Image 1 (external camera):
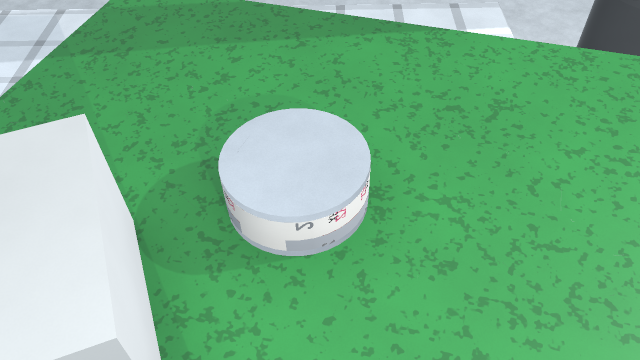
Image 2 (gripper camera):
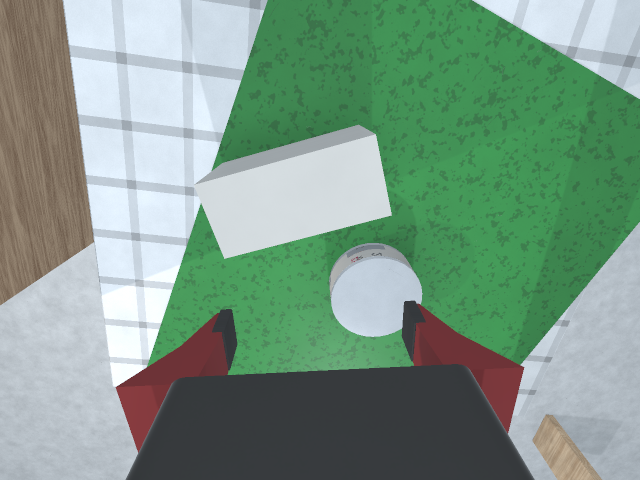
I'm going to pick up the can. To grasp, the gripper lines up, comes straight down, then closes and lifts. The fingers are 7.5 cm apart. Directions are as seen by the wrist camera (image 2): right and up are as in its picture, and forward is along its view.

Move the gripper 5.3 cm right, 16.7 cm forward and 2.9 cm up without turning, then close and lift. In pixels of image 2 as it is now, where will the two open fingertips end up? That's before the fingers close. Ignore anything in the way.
[336, 250] and [416, 247]

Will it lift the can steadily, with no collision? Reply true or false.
false

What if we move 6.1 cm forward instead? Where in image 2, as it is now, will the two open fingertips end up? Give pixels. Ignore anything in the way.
[259, 302] and [379, 296]

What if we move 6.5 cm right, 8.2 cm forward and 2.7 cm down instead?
[359, 336] and [468, 331]

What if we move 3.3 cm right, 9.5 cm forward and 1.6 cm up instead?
[313, 271] and [417, 266]

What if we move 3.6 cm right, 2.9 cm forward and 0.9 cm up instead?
[316, 295] and [456, 289]

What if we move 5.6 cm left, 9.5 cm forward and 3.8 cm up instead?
[190, 241] and [294, 237]

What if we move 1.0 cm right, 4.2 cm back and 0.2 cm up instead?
[235, 353] and [464, 342]

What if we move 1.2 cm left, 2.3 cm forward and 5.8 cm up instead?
[222, 203] and [368, 196]

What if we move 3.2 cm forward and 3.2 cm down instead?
[249, 371] and [388, 364]
